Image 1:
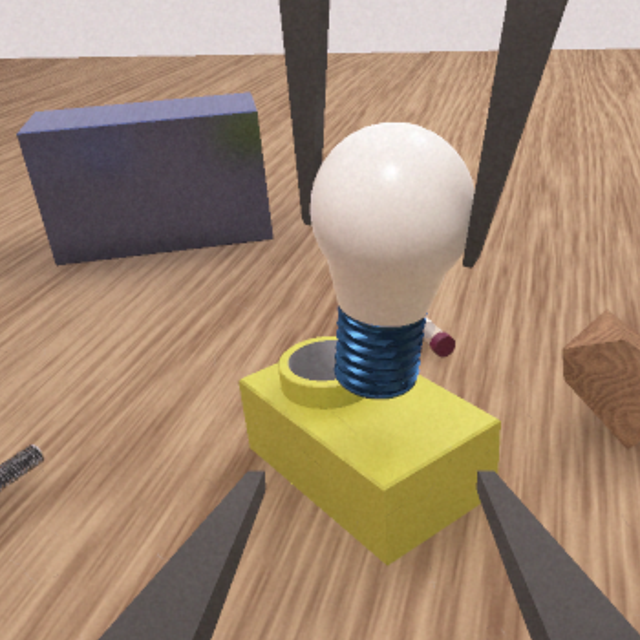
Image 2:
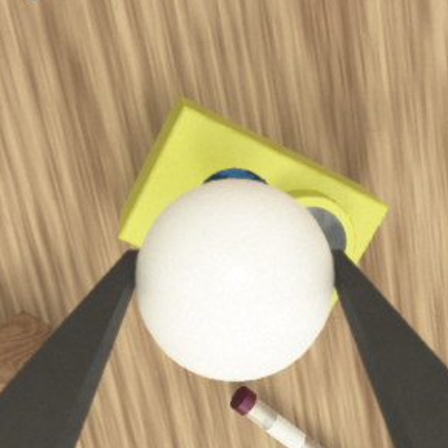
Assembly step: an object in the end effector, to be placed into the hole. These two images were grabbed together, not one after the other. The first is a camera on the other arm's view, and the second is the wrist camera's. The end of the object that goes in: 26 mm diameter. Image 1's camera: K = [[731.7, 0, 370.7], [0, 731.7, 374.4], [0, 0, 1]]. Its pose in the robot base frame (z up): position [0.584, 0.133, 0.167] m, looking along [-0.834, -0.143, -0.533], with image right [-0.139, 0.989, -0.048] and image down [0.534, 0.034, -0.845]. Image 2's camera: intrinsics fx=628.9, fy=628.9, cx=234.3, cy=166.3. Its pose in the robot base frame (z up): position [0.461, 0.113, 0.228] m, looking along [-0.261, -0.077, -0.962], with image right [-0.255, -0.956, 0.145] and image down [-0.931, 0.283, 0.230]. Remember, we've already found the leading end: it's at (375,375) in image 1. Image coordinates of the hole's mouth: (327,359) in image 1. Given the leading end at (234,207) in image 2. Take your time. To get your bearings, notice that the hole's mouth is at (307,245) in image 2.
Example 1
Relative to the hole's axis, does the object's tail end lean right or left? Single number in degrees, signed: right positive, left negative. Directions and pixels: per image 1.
7

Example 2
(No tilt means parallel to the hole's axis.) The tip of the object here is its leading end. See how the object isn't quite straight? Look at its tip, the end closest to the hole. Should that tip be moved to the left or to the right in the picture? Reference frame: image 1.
Right

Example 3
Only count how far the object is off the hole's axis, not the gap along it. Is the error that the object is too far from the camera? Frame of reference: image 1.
No

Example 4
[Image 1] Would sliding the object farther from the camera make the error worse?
No

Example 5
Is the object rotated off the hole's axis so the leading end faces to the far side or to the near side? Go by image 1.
far side

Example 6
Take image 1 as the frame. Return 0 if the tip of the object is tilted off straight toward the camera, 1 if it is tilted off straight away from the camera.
1

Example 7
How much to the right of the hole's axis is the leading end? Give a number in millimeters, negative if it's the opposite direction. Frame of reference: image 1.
15.1

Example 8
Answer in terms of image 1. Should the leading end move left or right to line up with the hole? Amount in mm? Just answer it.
15.1 mm left
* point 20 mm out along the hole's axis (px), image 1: (322,306)
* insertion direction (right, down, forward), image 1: [0.05, 0.84, 0.53]
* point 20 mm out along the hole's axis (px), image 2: (324,268)
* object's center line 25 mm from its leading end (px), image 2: (234,234)
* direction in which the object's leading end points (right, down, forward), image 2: [0.00, -0.22, 0.98]
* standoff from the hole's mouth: 8.6 mm
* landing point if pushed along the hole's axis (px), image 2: (230,199)
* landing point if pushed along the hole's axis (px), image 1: (377,399)

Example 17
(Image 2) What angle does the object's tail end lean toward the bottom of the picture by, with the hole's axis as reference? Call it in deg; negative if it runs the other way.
-1
